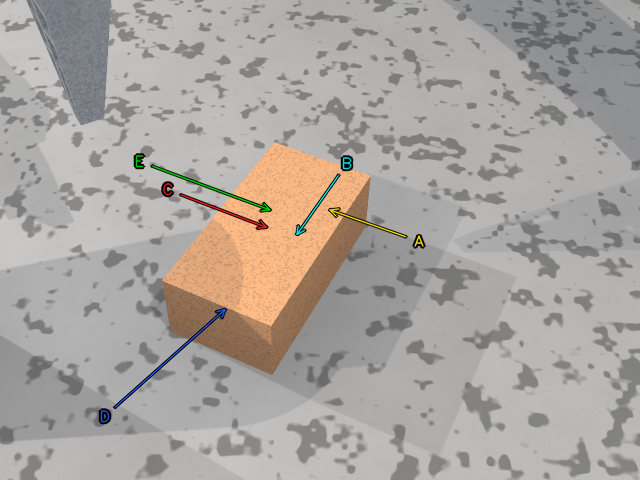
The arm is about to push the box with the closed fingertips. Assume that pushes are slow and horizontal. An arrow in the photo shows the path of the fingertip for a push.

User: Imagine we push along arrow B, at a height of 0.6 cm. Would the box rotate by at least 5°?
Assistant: No.
